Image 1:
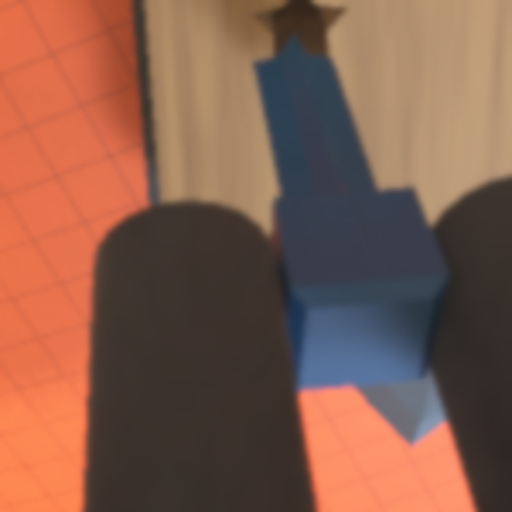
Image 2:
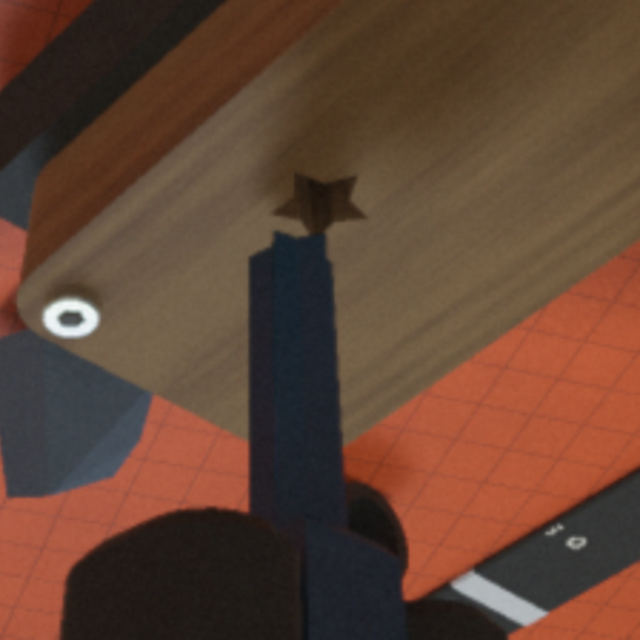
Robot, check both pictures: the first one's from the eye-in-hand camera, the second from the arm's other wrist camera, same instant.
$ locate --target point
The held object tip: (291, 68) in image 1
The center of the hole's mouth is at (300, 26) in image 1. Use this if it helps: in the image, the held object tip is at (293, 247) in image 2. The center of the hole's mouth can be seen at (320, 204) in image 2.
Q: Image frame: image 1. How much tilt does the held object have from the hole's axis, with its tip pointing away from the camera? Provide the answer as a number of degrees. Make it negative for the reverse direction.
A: -8

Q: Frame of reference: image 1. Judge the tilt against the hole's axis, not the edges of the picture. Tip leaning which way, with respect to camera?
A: Toward the camera.

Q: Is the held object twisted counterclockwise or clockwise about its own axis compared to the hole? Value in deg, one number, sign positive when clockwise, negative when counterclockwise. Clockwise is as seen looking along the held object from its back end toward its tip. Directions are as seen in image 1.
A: +3

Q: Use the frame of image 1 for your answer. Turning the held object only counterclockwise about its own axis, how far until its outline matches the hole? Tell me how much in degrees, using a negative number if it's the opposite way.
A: +3

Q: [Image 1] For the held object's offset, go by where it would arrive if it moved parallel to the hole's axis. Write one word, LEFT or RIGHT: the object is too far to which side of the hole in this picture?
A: LEFT

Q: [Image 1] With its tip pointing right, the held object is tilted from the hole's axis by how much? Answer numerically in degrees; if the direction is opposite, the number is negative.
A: -4

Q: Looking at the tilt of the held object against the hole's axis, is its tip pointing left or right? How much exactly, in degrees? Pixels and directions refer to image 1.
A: Left, 4 deg

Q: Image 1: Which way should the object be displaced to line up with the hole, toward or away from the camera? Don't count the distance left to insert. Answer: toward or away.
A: toward

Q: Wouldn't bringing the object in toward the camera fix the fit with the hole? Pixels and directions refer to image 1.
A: Yes

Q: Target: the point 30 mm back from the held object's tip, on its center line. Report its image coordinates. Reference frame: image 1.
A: (351, 292)

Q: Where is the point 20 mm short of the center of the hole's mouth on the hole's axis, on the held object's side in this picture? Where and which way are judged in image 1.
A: (316, 121)

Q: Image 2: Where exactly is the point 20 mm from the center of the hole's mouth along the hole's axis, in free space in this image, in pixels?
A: (340, 408)

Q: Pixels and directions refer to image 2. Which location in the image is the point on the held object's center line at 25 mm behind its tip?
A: (302, 560)

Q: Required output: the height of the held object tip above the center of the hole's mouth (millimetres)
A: 3.6 mm

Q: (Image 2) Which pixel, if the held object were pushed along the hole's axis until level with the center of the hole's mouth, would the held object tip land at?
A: (291, 215)

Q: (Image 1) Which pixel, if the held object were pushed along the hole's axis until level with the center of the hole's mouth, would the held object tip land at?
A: (289, 53)
